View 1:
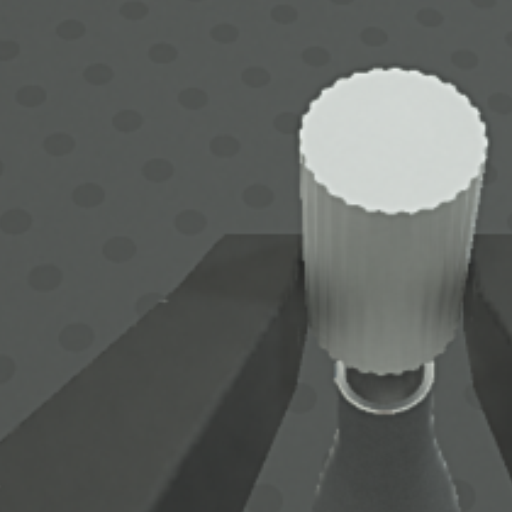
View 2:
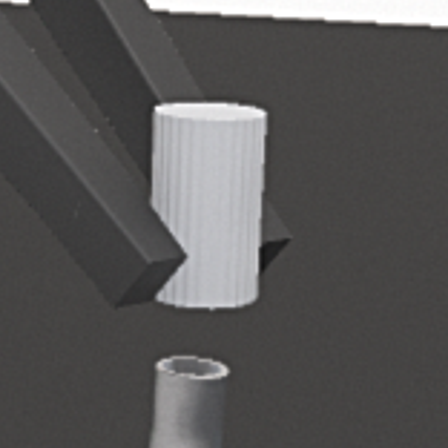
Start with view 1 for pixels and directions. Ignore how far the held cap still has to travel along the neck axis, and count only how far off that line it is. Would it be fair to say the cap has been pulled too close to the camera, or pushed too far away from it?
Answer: pushed

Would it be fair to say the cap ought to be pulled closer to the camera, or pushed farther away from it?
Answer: pulled

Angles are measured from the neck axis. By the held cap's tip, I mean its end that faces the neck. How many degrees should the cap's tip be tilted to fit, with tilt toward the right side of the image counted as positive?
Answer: 2°
